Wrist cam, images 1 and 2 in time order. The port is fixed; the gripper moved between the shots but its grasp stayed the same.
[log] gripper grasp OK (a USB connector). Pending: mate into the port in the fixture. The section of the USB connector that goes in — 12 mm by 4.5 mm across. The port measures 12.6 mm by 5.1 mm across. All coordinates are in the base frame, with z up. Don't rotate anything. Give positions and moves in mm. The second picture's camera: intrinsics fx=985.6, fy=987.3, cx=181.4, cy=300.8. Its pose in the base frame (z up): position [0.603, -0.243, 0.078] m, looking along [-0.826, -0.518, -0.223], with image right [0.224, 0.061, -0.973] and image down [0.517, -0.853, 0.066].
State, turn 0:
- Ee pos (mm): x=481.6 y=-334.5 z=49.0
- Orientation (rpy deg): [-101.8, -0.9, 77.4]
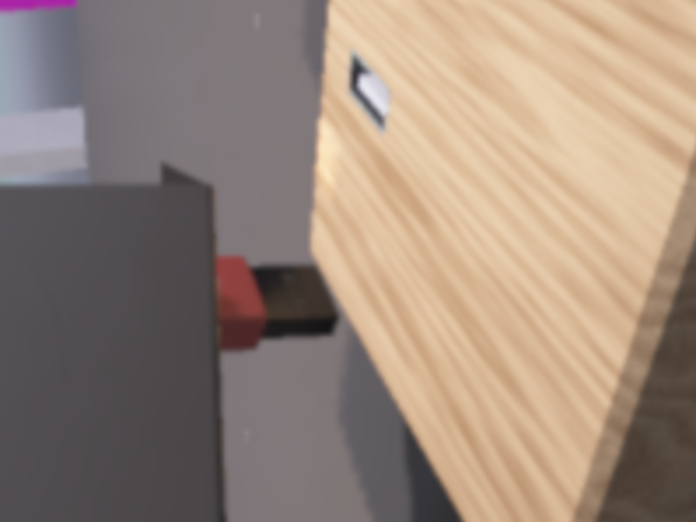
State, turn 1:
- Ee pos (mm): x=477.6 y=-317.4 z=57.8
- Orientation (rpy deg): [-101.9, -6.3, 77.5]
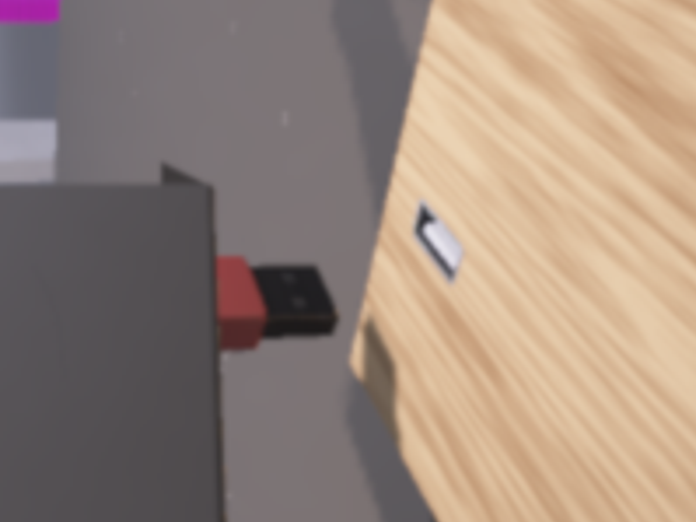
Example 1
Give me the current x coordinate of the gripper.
477.6

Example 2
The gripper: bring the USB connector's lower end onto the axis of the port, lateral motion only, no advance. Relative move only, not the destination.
x=13.1 y=16.5 z=0.0
